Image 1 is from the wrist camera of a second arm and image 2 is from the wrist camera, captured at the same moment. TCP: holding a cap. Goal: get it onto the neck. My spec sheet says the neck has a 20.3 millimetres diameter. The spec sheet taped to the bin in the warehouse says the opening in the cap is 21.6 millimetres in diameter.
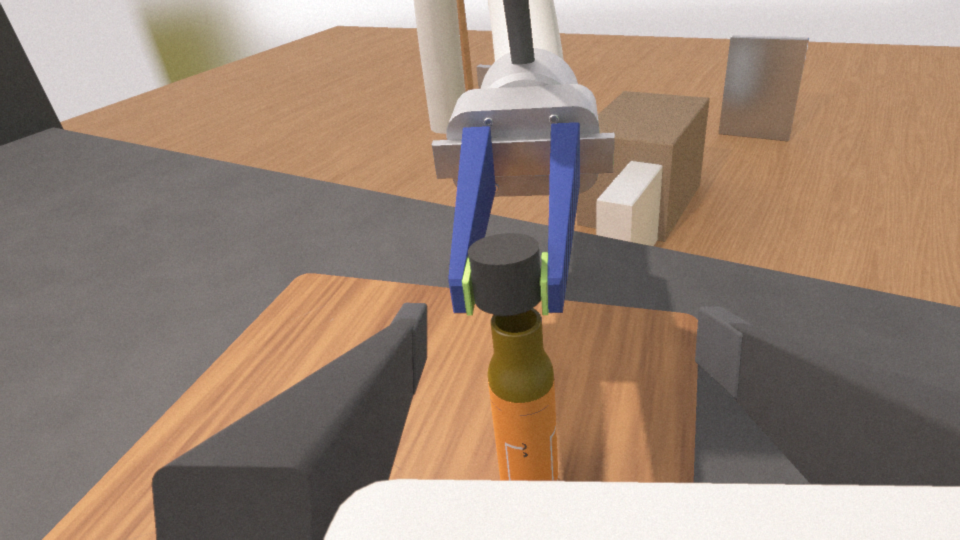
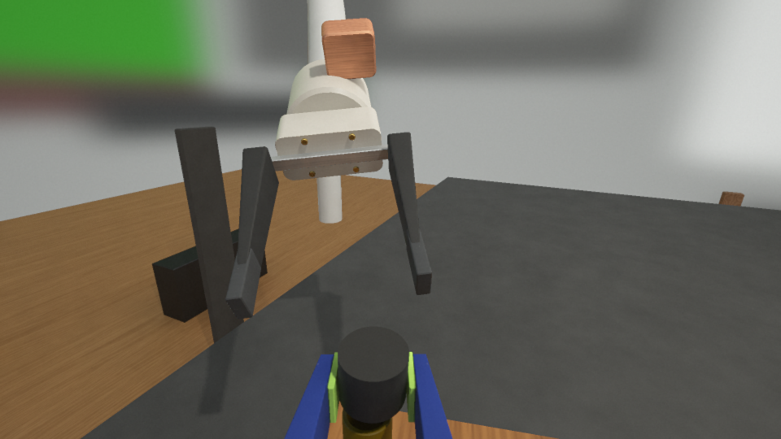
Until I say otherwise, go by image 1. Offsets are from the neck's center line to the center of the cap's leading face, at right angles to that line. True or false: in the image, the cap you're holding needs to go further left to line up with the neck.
False
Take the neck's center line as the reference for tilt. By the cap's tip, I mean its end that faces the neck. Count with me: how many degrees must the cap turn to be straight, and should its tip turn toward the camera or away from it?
6 degrees, away from the camera.
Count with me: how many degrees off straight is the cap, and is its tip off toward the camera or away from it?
6 degrees, toward the camera.
